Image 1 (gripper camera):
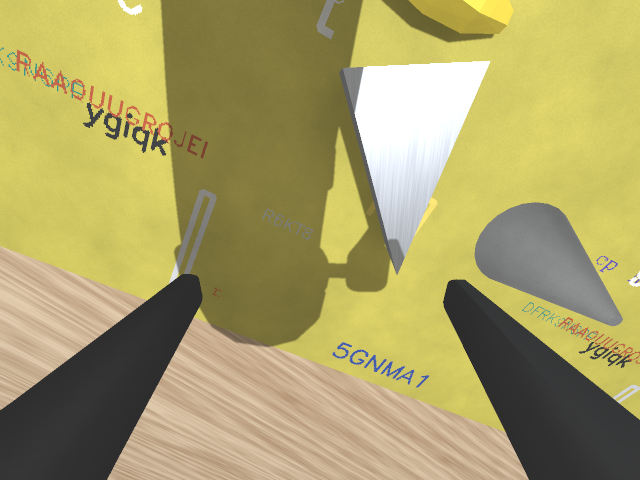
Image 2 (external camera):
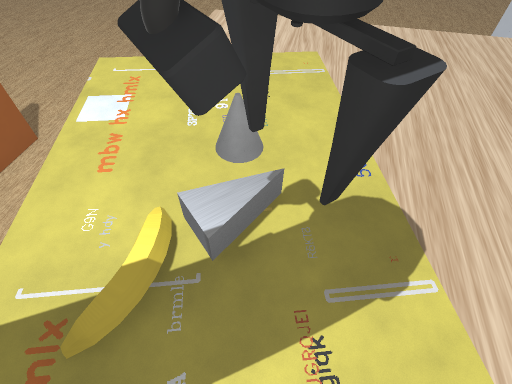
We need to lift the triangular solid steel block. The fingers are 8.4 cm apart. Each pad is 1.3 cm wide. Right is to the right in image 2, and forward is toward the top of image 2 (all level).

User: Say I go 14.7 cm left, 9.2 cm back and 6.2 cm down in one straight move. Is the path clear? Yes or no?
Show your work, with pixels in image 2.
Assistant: Path of the gripper's tip: (288, 160) to (78, 314)
Height above the table: 9.9 cm to 3.6 cm
Nothing is in the way.
Answer: Yes
